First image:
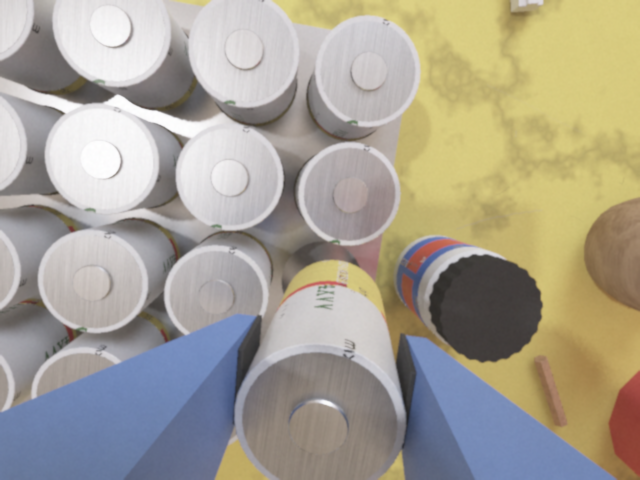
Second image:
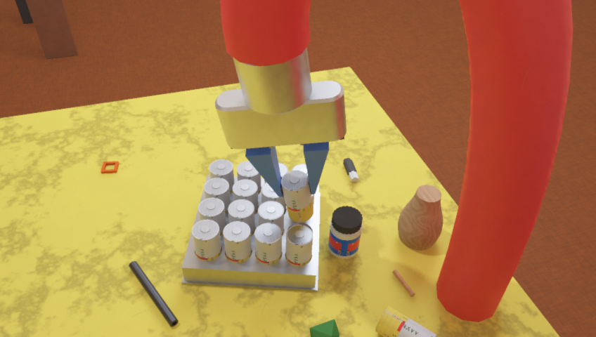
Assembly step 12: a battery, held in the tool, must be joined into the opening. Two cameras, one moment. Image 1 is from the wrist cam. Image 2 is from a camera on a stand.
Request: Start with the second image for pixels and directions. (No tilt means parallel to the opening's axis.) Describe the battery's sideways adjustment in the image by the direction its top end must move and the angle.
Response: Right, 9°
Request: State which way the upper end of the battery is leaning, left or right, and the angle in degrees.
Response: Left, 9 degrees
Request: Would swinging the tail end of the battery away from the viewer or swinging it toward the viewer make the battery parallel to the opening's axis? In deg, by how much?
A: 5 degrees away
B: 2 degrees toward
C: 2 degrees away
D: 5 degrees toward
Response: A
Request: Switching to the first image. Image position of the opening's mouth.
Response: (322, 281)
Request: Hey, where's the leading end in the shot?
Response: (332, 307)
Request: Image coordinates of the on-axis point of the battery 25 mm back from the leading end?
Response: (328, 340)
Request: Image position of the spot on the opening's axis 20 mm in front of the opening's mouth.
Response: (326, 293)
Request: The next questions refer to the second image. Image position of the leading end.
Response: (301, 212)
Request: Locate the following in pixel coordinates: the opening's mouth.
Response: (300, 232)
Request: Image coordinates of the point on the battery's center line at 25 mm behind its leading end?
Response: (298, 199)
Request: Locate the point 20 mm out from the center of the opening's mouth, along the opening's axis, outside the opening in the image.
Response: (300, 222)
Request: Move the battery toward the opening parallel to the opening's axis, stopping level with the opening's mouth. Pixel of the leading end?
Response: (300, 232)
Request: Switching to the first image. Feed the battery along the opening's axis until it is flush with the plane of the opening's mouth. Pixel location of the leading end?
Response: (322, 280)
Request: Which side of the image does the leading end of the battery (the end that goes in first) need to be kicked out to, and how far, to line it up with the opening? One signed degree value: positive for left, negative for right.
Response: 9°
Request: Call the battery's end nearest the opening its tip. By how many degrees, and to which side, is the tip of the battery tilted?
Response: 9° to the right
